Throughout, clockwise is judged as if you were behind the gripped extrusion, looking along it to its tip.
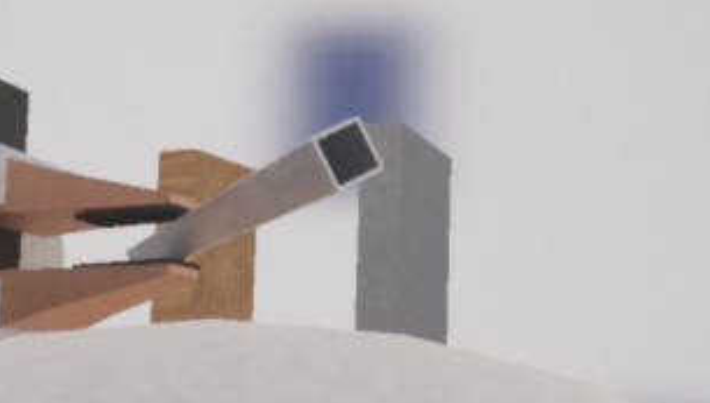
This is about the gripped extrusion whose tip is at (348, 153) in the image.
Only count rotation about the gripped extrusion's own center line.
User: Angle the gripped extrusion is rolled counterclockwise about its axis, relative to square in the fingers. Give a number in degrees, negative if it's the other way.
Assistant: -29
